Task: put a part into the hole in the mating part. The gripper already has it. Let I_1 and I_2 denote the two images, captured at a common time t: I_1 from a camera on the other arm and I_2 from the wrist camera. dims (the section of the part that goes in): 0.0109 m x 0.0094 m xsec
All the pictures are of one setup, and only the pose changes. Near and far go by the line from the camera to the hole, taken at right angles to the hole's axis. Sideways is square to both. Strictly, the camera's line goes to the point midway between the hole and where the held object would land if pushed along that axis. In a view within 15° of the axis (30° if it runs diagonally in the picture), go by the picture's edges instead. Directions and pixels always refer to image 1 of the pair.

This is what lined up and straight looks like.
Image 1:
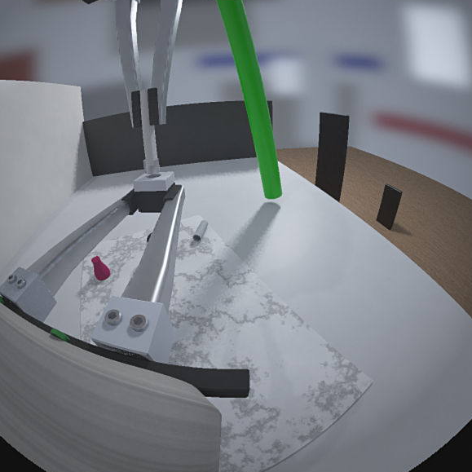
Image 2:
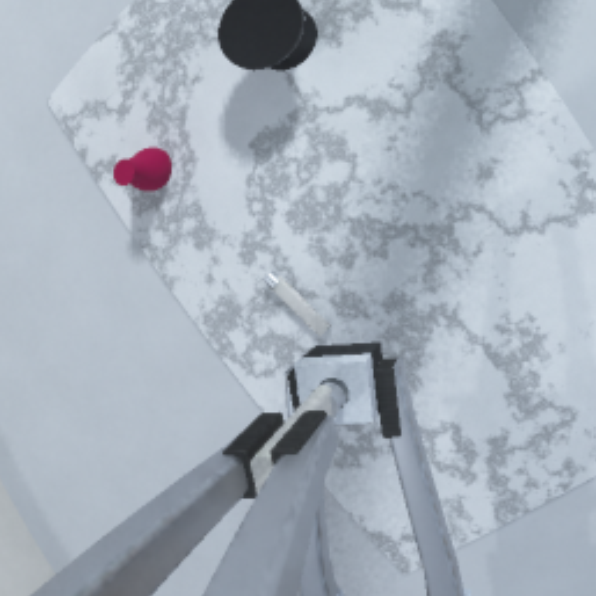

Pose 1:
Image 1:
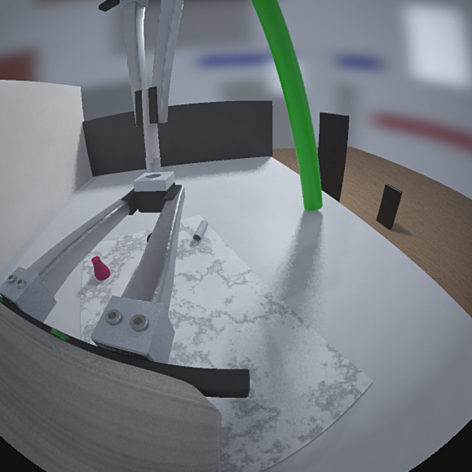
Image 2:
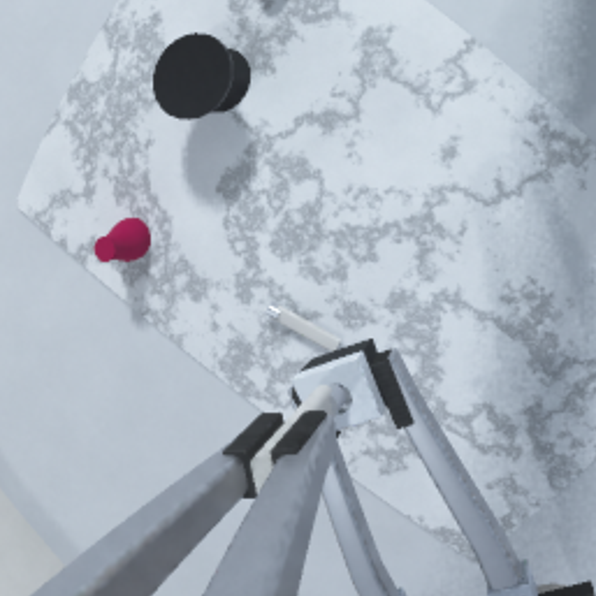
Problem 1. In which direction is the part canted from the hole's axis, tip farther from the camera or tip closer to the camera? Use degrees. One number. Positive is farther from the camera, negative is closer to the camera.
-2
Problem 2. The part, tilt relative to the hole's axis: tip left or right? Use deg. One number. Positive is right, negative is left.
-1
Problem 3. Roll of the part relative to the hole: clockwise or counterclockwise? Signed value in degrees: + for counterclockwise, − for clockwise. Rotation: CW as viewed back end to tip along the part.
-15
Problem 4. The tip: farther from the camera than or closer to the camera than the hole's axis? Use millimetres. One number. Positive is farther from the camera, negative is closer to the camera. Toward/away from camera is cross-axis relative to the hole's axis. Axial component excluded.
1.9
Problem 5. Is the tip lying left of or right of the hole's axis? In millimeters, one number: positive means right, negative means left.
1.1
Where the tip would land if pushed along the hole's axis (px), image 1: (155, 175)
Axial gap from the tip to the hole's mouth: 3.3 mm
